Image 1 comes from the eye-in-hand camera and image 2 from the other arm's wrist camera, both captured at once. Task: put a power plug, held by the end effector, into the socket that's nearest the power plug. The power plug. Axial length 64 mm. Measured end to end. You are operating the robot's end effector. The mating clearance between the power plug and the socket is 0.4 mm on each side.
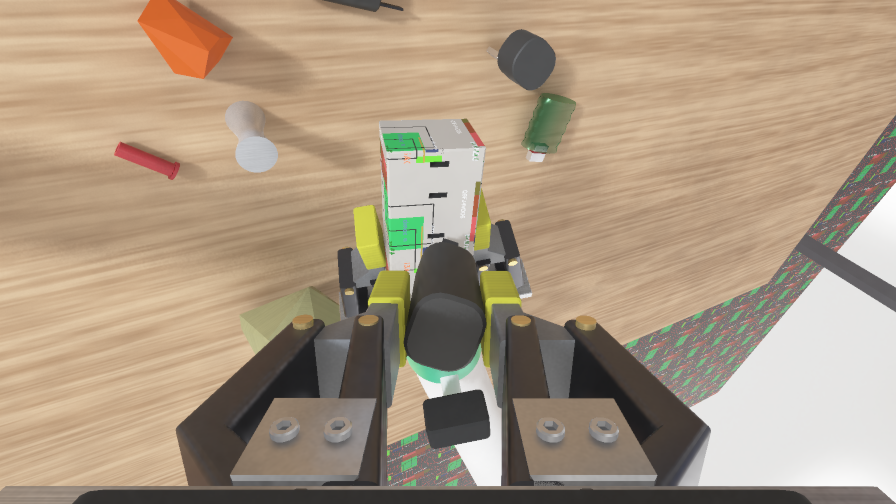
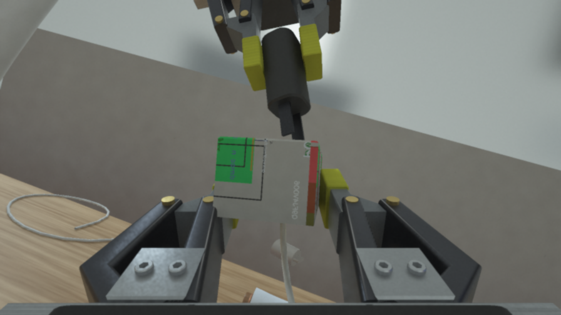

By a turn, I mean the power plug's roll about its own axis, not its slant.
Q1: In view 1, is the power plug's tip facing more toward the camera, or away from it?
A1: away

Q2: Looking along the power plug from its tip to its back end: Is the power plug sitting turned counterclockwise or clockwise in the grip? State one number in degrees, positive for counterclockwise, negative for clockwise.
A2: 19

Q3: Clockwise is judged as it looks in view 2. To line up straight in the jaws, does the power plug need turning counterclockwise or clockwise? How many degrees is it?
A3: 19 deg clockwise

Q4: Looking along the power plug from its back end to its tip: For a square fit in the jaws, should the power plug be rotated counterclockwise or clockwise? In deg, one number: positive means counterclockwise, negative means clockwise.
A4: 19
